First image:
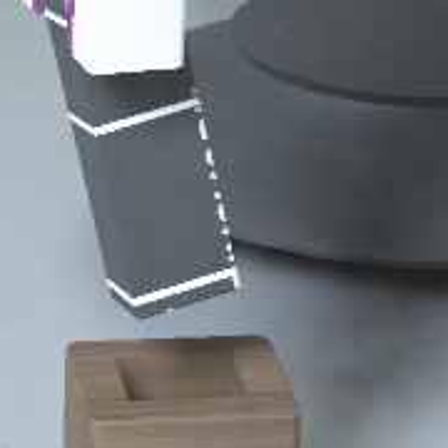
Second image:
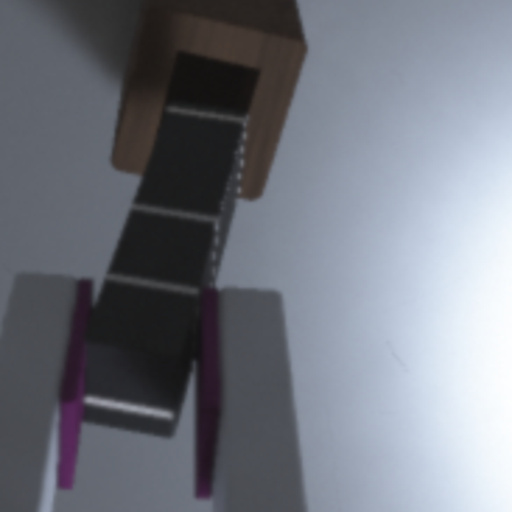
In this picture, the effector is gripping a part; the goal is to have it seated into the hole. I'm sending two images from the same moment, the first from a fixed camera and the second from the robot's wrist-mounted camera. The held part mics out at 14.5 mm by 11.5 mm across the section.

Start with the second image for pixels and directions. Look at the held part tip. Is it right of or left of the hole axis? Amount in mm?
left, 0.1 mm
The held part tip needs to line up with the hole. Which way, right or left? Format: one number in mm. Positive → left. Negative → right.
-0.1
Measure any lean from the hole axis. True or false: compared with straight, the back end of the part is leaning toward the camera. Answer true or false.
false
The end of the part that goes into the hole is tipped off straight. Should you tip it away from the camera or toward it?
away
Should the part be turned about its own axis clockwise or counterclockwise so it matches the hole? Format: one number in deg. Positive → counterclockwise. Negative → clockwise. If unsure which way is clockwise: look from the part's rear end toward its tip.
-9.7
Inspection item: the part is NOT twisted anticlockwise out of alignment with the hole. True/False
False
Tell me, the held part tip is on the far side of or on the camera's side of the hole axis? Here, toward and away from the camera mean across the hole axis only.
far side
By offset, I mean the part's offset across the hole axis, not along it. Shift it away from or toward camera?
Toward
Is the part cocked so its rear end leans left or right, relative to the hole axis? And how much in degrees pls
left, 10.5°
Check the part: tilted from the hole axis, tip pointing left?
no
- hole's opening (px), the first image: (181, 376)
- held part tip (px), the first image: (176, 295)
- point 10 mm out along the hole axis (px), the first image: (184, 308)
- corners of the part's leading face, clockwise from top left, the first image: (112, 300), (212, 268), (240, 289), (138, 322)
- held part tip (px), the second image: (206, 145)
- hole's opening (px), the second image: (206, 107)
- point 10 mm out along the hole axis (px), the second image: (206, 132)
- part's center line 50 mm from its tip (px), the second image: (132, 381)
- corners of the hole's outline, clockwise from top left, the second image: (177, 49), (261, 69), (233, 162), (153, 144)
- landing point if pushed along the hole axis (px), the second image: (205, 114)
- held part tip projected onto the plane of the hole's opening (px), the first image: (172, 377)
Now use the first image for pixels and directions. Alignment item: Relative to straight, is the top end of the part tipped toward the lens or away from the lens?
The top end is tipped 4.9° away from the lens.
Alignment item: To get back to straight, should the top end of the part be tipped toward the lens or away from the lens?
The top end should be tipped 4.9° toward the lens.
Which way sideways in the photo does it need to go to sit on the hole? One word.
right
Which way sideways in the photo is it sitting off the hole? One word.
left
